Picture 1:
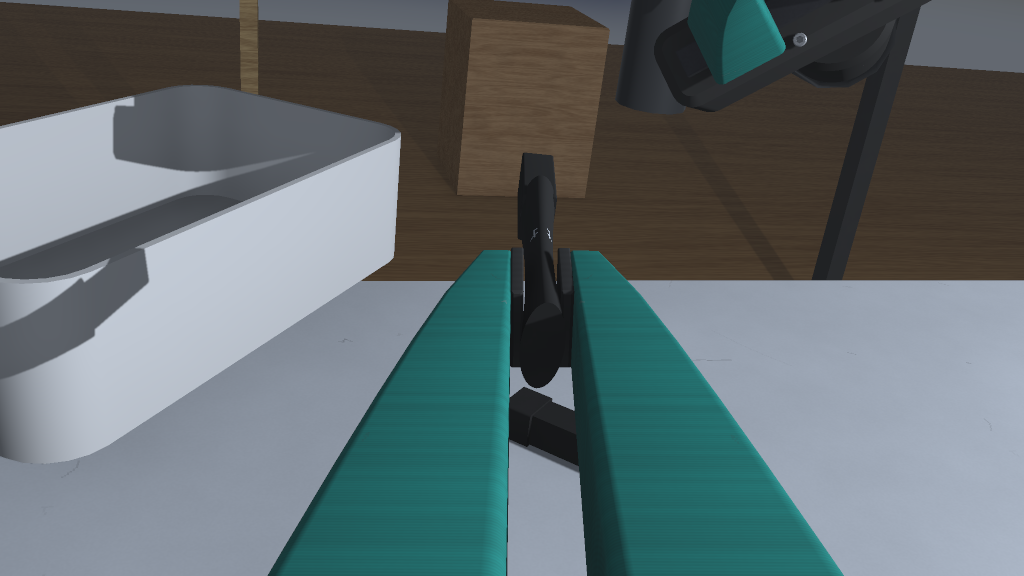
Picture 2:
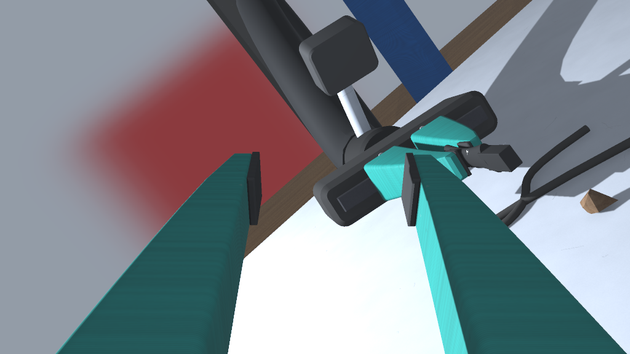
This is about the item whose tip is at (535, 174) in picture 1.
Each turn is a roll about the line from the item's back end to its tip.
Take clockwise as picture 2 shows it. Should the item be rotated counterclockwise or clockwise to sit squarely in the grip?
clockwise
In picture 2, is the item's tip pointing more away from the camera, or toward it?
toward
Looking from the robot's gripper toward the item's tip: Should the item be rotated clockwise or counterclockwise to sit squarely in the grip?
counterclockwise
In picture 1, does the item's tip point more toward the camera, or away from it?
away
